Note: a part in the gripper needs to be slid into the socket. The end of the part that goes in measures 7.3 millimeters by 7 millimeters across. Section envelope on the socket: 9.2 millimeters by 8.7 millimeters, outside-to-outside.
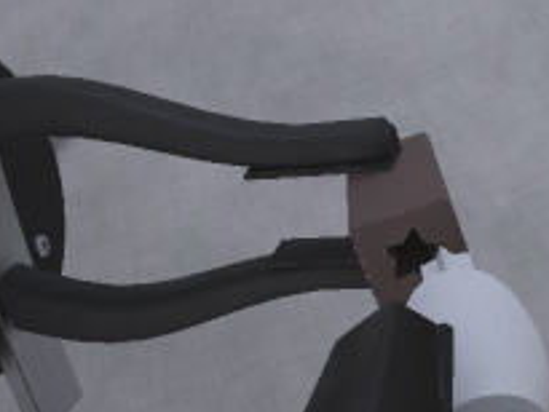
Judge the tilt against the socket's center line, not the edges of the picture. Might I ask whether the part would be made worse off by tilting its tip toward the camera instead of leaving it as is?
Yes
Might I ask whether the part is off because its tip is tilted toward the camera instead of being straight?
Yes
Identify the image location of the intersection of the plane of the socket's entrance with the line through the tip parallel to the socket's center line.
x=445, y=258
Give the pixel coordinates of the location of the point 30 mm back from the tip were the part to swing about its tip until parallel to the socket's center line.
x=478, y=372
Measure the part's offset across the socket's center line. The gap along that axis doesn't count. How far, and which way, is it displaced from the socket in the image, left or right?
4.4 mm right
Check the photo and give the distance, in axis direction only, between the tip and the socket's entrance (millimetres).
2.3 mm
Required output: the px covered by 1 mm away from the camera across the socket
6.0
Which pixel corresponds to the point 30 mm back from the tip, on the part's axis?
x=480, y=402
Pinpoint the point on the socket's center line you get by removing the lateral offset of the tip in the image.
x=415, y=263
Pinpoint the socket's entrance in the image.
x=414, y=256
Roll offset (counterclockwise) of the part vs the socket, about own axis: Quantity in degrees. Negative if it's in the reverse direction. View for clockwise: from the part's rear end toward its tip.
16
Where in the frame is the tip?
x=447, y=265
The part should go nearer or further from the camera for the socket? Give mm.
Nearer, 1.5 mm.
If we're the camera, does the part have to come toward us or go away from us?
toward us
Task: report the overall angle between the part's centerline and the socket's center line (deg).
9°
